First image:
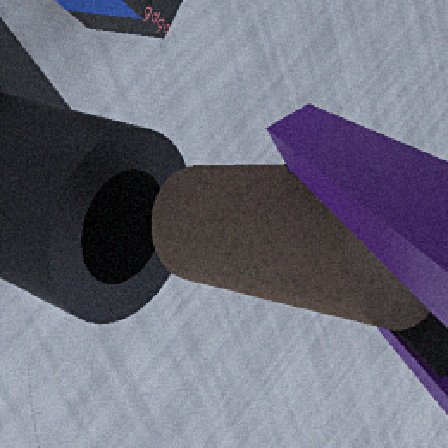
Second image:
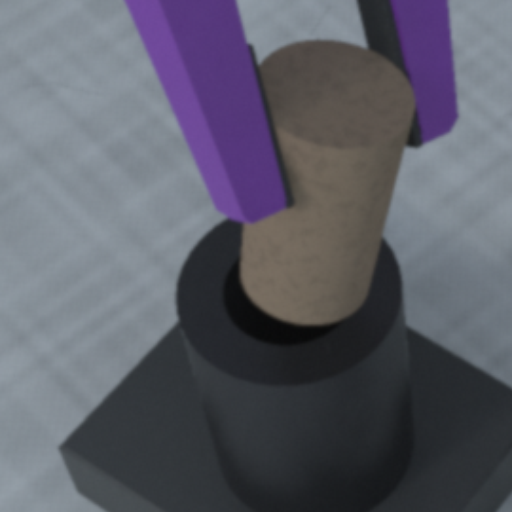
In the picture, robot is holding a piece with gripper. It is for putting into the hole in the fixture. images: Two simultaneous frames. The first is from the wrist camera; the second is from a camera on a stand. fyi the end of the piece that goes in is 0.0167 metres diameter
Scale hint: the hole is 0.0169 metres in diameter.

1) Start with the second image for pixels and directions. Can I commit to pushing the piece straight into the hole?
No. Swing the piece's rear end 12.5° left and 6.4° closer to the camera, pivoting on its tip. Shift the piece 2.2 mm left and 4.4 mm farther from the camera. Then guide it straight in.
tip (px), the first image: [195, 223]
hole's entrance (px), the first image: [124, 227]
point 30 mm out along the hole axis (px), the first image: [324, 301]
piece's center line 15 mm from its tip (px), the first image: [288, 233]
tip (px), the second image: [305, 276]
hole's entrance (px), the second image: [289, 290]
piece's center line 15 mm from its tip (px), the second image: [319, 187]
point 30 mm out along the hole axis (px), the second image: [262, 135]
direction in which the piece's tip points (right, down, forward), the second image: [-0.20, 0.62, 0.76]
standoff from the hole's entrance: 8.5 mm
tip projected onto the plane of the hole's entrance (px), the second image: [311, 315]
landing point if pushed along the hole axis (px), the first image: [146, 206]
